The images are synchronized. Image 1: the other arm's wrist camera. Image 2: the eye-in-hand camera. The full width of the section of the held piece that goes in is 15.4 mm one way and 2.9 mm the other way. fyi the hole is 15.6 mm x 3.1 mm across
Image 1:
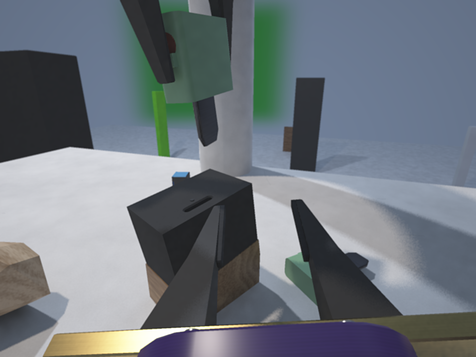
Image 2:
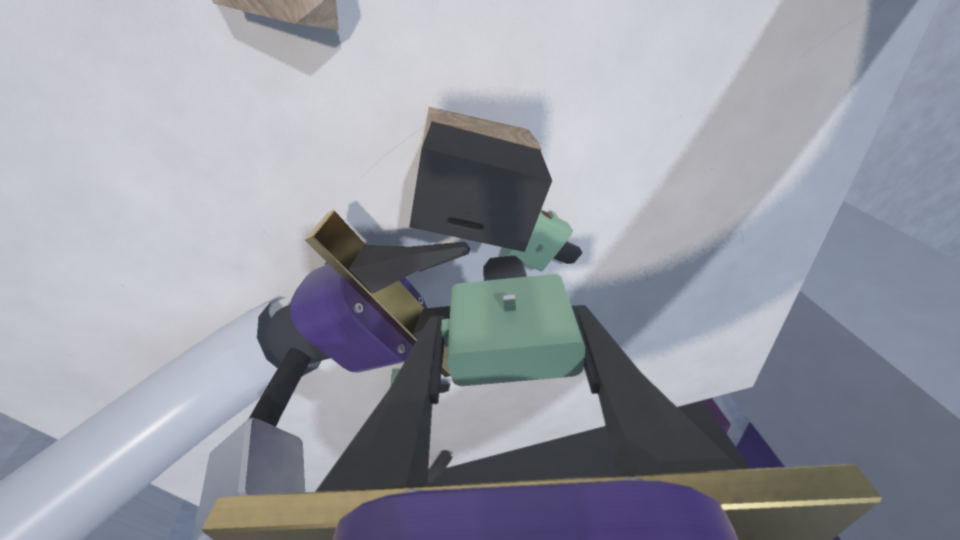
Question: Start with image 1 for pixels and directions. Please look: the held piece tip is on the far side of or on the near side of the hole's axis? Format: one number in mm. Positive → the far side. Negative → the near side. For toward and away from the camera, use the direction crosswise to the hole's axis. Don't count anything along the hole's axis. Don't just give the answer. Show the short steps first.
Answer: Image 1: leading end at (210, 143), hole at (198, 203)
Image 2: leading end at (502, 258), hole at (465, 224)
Let g be the gap along the axis, d the offset away from image 1's camera, and s the offset to the right in image 1
s ≈ 10.6 mm
In image 1 it looks 26.5 mm out along the axis: 0.87 g + 0.49 d - 0.02 s = 26.5
In image 2 it looks 11.7 mm out along the axis: 0.49 g - 0.64 d + 0.59 s = 11.7
Solving: g = 24.8 mm, d = 10.5 mm
Final answer: 10.5

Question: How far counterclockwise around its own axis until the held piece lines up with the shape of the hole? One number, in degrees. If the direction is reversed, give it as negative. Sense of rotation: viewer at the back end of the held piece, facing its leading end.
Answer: -20

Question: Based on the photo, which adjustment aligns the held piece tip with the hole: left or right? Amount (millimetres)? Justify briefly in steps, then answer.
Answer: Leading end at (210, 143), hole at (198, 203)
Gap along the axis ≈ 24.9 mm
Pushed straight in, it lands at (218, 189)
Its miss has a component of 21.8 px right
Scale that way ≈ 2.05 px/mm
Offset = 21.8 / 2.05 = 10.6 mm
Final answer: 10.6 mm left

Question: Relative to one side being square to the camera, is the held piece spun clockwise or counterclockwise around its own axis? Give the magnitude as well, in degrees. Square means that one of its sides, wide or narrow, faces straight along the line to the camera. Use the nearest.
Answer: 34° clockwise

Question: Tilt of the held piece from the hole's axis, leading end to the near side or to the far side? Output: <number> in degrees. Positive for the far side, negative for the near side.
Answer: -1

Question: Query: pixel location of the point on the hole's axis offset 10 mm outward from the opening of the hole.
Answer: (194, 184)

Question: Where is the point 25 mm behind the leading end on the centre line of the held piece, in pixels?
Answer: (201, 87)

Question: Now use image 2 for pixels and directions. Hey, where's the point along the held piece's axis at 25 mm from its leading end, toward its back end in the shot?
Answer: (508, 301)

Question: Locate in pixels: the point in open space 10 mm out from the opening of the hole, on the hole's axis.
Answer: (464, 236)

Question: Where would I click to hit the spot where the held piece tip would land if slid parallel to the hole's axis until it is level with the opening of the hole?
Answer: (499, 226)

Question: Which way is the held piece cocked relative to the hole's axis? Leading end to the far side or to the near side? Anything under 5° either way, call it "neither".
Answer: neither
